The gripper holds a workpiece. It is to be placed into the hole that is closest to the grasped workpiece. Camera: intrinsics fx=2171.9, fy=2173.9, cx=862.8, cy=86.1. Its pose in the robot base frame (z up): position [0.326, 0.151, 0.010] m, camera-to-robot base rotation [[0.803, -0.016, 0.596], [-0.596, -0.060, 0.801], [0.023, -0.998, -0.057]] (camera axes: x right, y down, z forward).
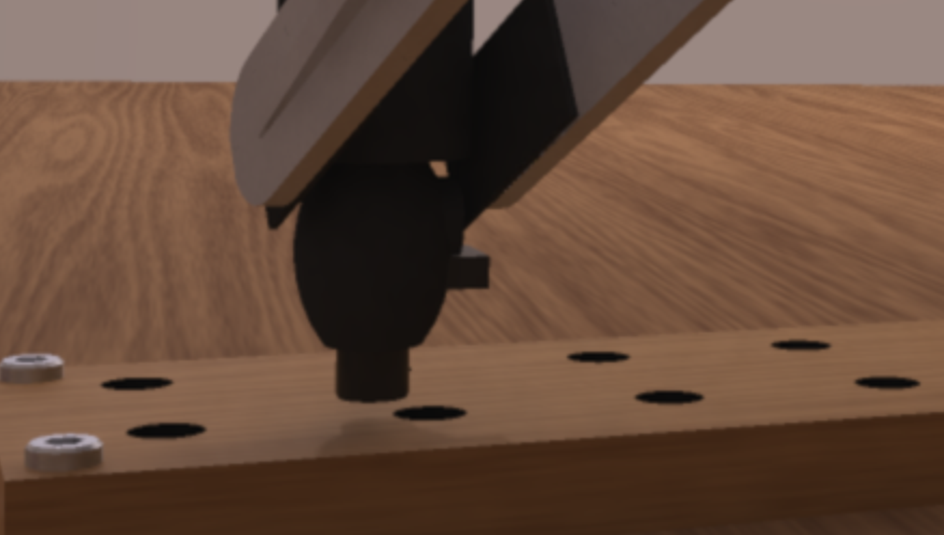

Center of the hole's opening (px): [430, 413]
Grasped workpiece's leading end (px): [372, 396]
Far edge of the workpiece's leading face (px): [373, 388]
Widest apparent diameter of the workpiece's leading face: 74 px
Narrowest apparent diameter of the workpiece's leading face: 14 px
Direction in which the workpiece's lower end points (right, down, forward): [-0.02, 1.00, 0.06]
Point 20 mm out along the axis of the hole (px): [432, 224]
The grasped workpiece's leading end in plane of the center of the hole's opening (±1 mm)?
No
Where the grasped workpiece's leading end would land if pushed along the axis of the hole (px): [372, 420]
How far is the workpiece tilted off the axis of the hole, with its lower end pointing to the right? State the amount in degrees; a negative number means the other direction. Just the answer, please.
0
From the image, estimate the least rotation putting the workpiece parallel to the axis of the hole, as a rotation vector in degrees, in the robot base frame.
[0, 0, 0]
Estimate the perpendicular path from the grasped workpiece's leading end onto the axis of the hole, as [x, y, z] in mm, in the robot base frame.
[6.5, 0.1, 0.0]
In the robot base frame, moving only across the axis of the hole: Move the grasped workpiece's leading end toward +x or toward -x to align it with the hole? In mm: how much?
+x, 7 mm
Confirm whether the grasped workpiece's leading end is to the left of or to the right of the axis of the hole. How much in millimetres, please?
Left, 6 mm
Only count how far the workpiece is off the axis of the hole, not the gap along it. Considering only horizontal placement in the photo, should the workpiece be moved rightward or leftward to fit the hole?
It should be moved rightward.
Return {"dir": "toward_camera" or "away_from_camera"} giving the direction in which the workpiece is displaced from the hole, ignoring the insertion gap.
{"dir": "toward_camera"}
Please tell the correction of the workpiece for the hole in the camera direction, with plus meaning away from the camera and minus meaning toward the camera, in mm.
+3 mm
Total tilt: 0 degrees
